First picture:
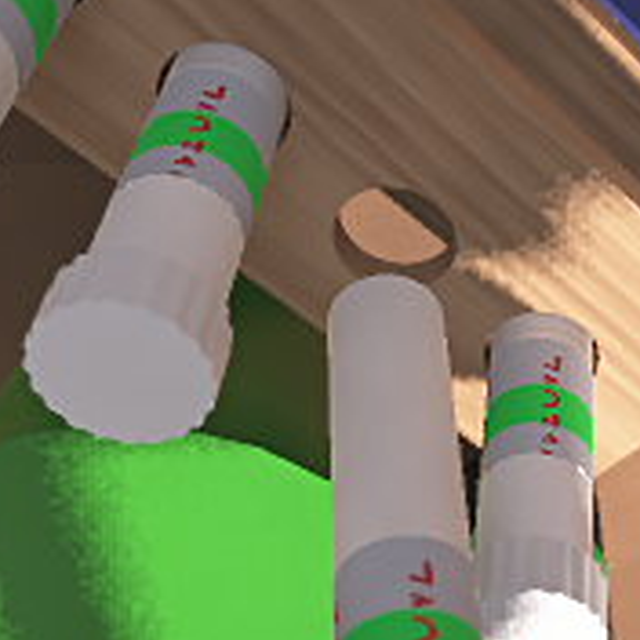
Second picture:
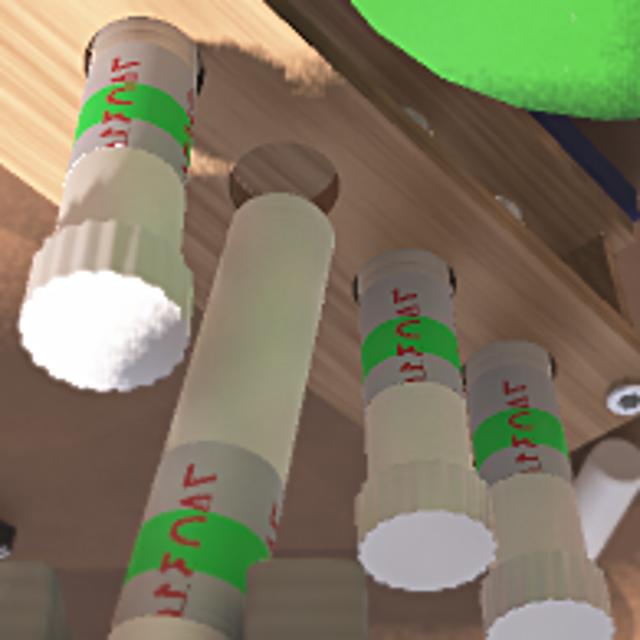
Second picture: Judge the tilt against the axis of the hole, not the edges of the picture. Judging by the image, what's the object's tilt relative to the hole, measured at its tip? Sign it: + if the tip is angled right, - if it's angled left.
9°
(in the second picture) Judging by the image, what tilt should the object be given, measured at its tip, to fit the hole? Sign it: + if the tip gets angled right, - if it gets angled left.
-9°
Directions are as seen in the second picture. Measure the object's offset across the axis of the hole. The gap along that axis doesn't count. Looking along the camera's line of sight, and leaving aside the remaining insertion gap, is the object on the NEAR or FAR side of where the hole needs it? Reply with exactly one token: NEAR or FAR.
NEAR
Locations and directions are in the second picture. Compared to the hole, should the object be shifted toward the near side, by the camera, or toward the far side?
Toward the far side, 2 mm.
